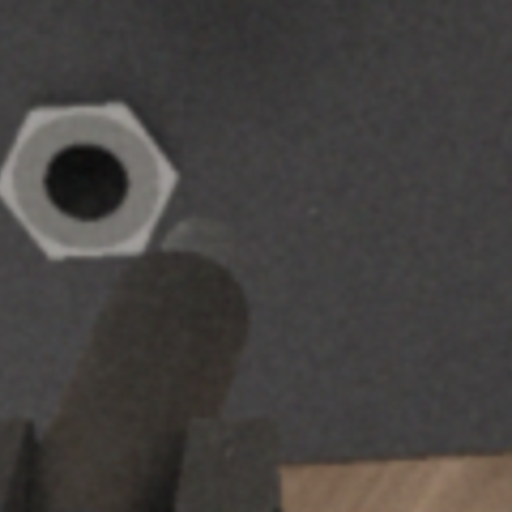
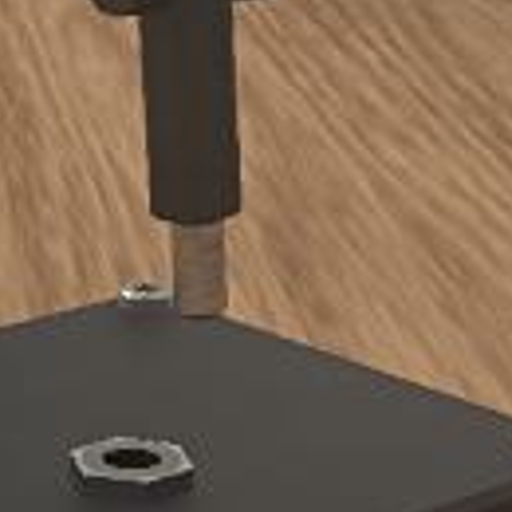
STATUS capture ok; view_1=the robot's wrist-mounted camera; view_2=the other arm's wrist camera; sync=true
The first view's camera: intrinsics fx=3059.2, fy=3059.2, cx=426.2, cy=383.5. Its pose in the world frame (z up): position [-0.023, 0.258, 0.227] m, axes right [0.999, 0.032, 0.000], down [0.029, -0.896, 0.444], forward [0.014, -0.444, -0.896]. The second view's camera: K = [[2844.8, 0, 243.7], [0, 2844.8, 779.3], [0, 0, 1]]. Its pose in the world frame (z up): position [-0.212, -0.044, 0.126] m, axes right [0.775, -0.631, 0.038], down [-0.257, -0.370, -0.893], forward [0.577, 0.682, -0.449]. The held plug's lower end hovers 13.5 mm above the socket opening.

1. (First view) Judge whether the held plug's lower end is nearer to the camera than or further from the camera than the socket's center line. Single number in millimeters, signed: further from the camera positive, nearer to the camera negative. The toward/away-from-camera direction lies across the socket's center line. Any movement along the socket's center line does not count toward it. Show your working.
The first view: leading end at [205, 250], socket at [86, 182]
The second view: leading end at [201, 314], socket at [131, 459]
Let g be the gap along the axis, d the offset away from the first view's camera, and s the offset to the right in the first view
s ≈ 9.0 mm
In the first view it looks 2.4 mm out along the axis: 0.4 g + 0.92 d - 0.05 s = 2.4
In the second view it looks 14.9 mm out along the axis: 0.94 g - 0.31 d + 0.15 s = 14.9
Solving: g = 13.5 mm, d = -2.8 mm
Answer: -2.8

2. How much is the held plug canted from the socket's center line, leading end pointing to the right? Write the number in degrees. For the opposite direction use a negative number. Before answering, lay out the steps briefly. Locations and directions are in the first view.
Leading end at [205, 250]
30 mm back along its center line: [126, 446]
If it were straight, that would be at [172, 457]
The difference has a component of 47.7 px to the left
At about 17.13 px/mm, that's 47.7 / 17.13 = 2.8 mm
Its rear end leans asin(2.8 / 30) = 5° that way, so its leading end points to the right
Answer: 5

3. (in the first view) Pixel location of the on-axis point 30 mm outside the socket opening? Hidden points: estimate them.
[38, 366]

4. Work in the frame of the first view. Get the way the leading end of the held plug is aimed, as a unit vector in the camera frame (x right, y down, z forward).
[0.09, -0.42, 0.90]

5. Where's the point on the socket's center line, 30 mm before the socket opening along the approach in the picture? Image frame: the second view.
[137, 168]

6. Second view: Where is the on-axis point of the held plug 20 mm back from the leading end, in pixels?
[191, 121]

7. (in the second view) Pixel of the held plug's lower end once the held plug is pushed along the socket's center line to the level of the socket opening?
[197, 439]

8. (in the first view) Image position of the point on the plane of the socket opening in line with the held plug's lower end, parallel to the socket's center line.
[217, 173]

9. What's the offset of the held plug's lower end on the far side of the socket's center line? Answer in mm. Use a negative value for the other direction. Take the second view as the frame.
6.6

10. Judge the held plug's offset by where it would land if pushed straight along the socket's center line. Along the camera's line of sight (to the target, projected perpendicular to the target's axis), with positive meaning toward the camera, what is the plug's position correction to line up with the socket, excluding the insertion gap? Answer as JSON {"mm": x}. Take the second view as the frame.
{"mm": 6.6}

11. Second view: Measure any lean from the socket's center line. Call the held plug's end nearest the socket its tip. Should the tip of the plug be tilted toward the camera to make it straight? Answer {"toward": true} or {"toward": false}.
{"toward": true}
